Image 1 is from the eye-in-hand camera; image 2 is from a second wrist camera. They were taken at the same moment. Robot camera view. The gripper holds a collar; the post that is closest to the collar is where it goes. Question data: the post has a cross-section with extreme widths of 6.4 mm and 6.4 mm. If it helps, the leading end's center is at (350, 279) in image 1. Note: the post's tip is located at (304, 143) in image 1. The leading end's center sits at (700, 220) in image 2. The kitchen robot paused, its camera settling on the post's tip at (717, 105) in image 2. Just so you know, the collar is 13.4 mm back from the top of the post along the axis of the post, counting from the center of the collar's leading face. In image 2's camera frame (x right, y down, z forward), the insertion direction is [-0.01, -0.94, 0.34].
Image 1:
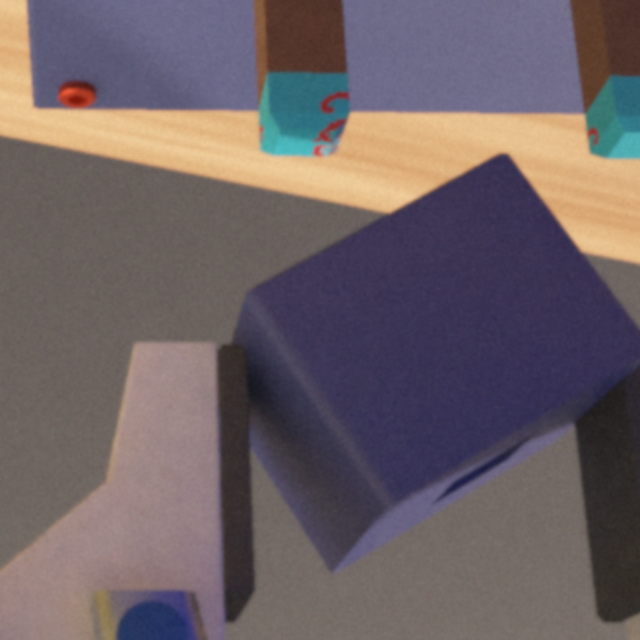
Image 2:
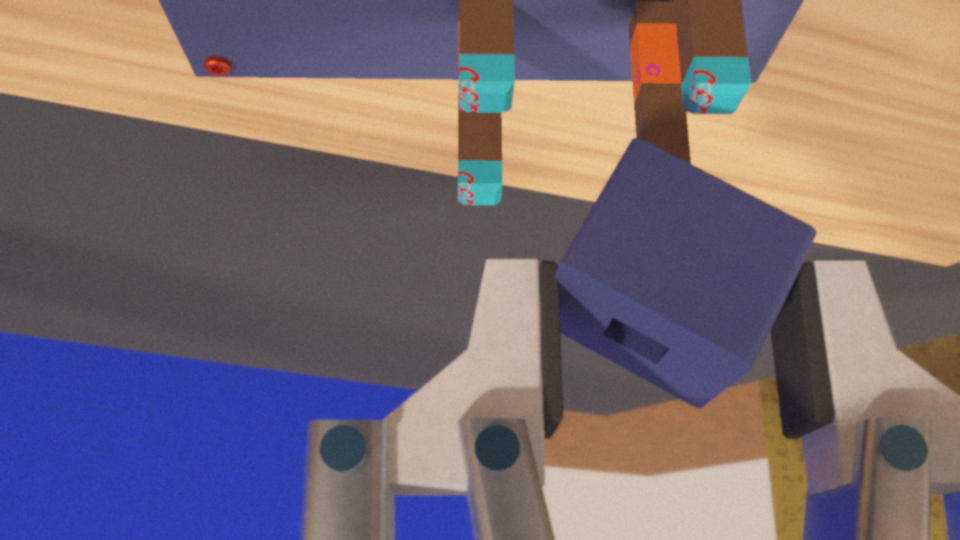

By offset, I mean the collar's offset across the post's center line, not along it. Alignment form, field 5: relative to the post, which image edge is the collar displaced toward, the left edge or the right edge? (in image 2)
Left edge
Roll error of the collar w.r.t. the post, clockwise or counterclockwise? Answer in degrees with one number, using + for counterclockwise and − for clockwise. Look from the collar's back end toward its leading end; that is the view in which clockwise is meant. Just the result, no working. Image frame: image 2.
0
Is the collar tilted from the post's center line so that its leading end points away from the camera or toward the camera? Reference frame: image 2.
Away
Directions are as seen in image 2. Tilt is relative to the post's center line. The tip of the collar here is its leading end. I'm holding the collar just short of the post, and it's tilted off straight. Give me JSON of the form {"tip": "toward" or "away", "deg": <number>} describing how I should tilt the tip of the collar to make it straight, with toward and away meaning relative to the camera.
{"tip": "toward", "deg": 10}
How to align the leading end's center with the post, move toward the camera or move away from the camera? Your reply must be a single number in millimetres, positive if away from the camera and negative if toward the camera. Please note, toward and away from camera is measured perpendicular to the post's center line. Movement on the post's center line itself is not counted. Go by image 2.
-3
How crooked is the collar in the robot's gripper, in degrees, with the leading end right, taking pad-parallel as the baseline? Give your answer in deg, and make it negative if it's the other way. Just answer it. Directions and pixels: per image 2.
30
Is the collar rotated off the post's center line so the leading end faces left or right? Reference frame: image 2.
Right
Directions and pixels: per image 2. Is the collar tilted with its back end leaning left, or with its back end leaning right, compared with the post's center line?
Left
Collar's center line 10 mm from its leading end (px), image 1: (426, 389)
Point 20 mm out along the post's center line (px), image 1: (317, 378)
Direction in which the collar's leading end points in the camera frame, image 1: [-0.51, -0.82, 0.28]
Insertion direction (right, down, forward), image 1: [-0.01, -0.94, 0.34]
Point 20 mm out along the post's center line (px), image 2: (734, 262)
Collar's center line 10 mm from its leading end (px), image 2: (662, 289)
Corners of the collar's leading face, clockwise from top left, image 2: (634, 133), (821, 228), (756, 294), (603, 213)
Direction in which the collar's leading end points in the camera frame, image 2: [0.50, -0.81, 0.31]
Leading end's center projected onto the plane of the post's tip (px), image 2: (690, 119)
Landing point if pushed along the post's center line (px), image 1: (340, 121)
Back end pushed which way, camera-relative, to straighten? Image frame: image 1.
Toward the camera.
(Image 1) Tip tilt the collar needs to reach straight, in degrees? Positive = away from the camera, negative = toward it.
+6°
